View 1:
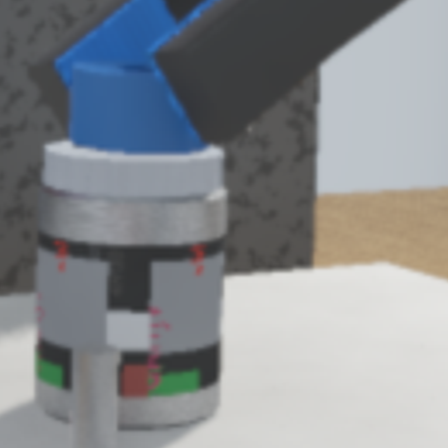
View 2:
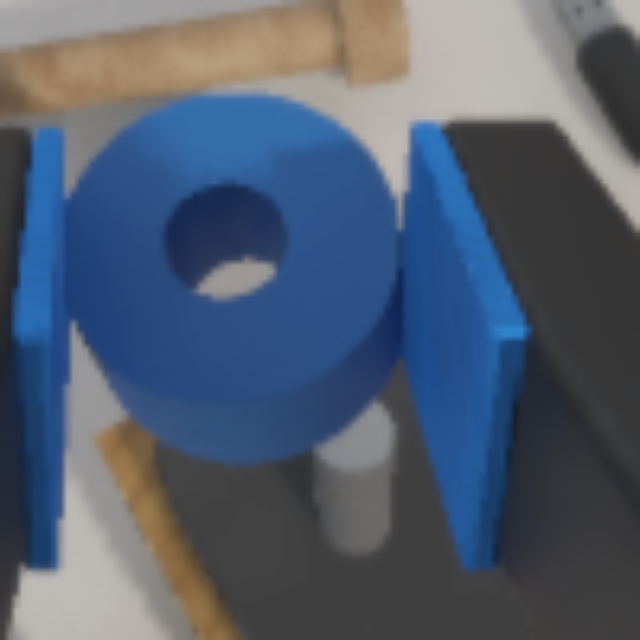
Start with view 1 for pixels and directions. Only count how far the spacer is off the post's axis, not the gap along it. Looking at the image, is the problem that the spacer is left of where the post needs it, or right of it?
It's right of it.

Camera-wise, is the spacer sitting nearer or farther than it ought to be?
nearer

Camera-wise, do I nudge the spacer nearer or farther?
farther

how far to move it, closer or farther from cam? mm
farther, 5.2 mm
